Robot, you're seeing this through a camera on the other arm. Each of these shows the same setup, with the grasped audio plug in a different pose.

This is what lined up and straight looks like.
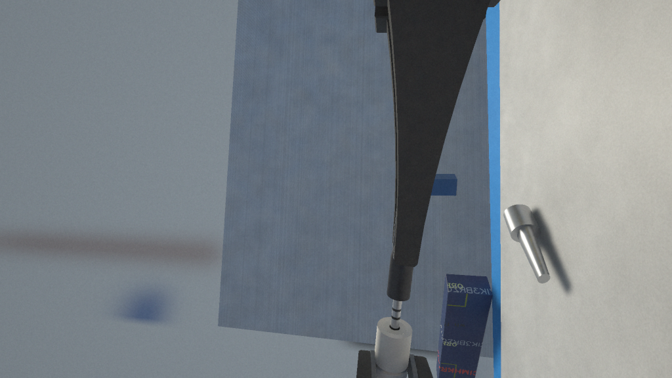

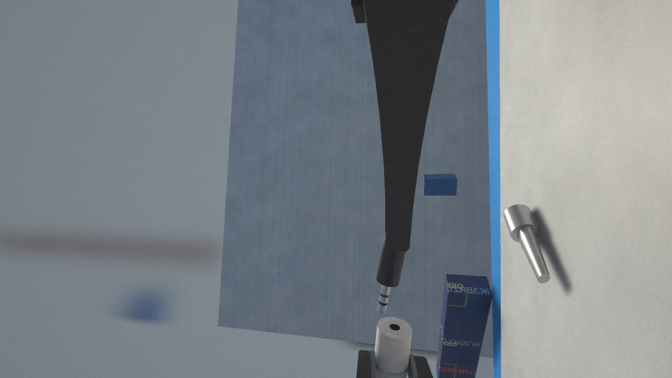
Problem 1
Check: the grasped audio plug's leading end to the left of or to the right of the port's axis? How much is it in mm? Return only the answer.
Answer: Left, 6 mm
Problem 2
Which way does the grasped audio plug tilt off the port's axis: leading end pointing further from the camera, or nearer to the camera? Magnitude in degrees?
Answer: Further, 1°

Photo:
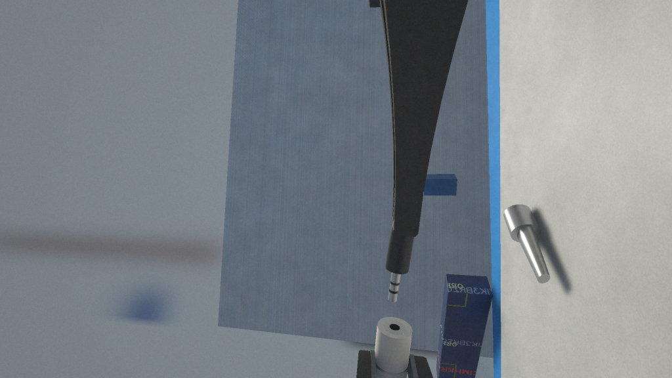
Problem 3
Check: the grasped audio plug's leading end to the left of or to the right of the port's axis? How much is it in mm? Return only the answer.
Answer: Left, 2 mm
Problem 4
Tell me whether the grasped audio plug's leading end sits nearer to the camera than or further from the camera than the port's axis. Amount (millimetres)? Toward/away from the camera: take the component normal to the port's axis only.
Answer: 0 mm
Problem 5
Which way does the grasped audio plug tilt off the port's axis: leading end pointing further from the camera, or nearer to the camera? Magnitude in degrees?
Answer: Further, 1°

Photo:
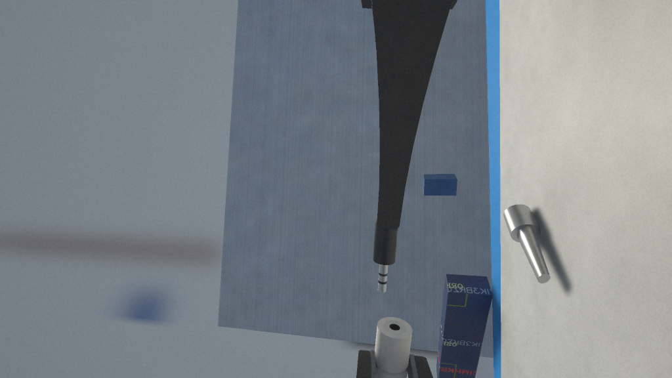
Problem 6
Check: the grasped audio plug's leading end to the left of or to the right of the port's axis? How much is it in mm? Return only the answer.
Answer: Left, 7 mm
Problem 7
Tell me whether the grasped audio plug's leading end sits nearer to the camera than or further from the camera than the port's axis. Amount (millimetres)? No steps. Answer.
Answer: Further, 6 mm
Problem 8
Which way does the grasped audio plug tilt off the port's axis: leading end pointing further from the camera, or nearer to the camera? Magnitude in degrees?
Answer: Further, 1°

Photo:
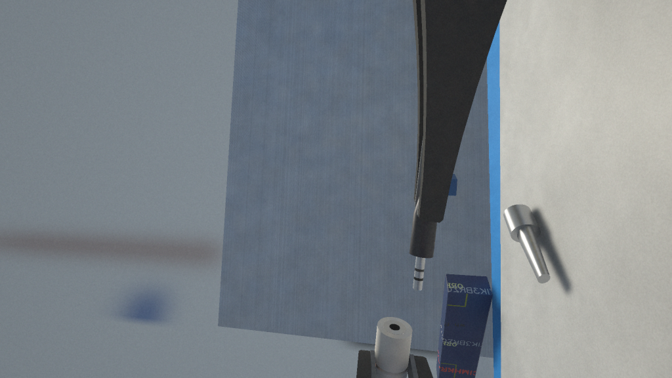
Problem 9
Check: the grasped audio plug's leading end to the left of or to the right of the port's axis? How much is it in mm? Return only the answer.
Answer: Right, 7 mm
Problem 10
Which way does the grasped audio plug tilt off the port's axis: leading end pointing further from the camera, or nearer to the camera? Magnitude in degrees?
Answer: Nearer, 7°

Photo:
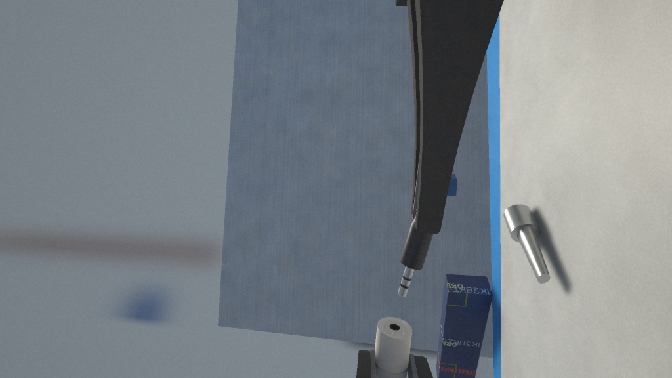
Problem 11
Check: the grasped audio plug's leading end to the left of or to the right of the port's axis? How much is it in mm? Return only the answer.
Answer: Right, 1 mm
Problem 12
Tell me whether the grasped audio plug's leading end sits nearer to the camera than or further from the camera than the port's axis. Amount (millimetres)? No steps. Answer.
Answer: Further, 4 mm
